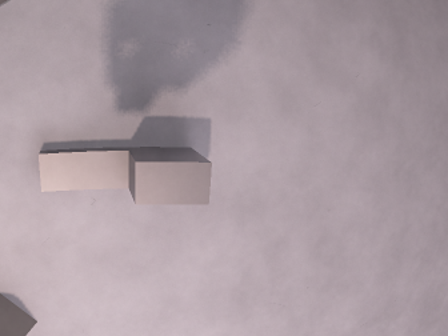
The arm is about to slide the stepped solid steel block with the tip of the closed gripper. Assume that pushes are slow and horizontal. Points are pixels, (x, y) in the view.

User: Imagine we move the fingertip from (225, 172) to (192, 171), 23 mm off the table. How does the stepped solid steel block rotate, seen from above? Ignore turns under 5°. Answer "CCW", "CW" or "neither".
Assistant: neither
